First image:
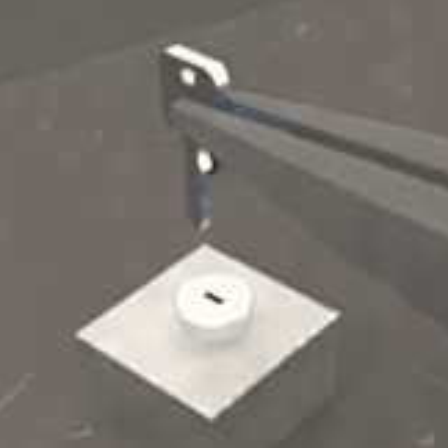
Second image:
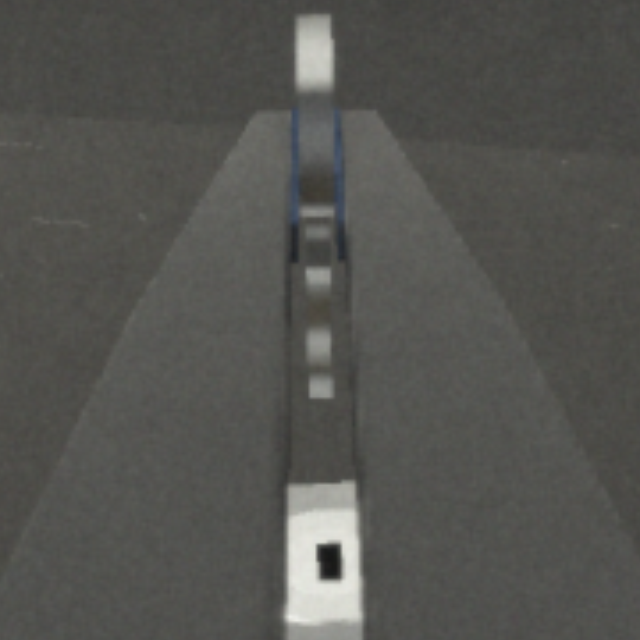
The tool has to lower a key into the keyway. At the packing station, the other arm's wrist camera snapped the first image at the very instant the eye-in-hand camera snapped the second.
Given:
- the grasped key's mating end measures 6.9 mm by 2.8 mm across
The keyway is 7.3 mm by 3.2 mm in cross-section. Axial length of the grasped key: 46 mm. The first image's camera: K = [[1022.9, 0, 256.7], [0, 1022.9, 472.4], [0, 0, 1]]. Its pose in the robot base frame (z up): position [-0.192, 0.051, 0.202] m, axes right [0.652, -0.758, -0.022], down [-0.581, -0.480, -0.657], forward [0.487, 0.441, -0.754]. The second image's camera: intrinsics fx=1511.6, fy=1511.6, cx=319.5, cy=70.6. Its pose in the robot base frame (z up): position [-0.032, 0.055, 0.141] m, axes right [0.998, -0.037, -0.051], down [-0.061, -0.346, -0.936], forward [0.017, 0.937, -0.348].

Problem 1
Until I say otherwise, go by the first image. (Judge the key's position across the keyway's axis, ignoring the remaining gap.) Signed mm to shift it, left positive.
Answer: -2.2 mm

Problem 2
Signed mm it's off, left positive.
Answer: 2.2 mm

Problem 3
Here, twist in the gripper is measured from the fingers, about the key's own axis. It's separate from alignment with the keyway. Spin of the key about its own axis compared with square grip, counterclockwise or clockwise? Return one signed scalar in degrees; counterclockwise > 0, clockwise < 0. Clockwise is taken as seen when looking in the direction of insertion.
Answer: 0

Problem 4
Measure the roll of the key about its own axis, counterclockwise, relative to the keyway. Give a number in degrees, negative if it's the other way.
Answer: -2

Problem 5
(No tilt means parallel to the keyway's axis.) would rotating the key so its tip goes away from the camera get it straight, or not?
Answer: yes

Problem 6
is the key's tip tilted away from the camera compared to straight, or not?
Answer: no

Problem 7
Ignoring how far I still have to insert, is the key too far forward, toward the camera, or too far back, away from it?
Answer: It's too far back.

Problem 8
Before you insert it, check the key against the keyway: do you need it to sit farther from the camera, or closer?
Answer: Closer
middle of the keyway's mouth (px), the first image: [214, 298]
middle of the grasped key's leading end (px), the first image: [200, 226]
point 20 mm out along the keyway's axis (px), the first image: [209, 239]
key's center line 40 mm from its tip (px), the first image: [193, 82]
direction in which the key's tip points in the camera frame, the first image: [0.00, 0.68, 0.73]
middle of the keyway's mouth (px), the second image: [330, 562]
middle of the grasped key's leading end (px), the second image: [320, 392]
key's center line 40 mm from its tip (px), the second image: [315, 85]
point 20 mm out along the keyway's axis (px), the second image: [321, 425]
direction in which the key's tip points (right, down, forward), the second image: [0.02, 0.94, 0.34]
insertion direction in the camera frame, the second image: [0.05, 0.94, 0.35]
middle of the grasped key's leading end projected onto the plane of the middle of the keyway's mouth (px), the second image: [329, 545]
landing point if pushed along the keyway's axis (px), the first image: [205, 293]
